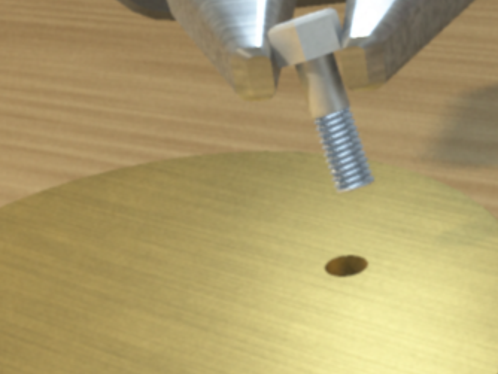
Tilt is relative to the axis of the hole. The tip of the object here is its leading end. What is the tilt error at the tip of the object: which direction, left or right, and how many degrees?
Right, 10°
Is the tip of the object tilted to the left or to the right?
The tip is tilted to the right.
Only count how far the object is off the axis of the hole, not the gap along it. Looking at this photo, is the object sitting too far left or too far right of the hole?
It's sitting too far right.
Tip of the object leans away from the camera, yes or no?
No
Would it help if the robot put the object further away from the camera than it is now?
No
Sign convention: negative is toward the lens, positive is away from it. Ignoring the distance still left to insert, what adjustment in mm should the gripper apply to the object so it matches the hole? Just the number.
-2
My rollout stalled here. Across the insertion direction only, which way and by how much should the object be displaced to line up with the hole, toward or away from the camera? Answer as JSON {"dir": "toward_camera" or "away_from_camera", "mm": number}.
{"dir": "toward_camera", "mm": 2}
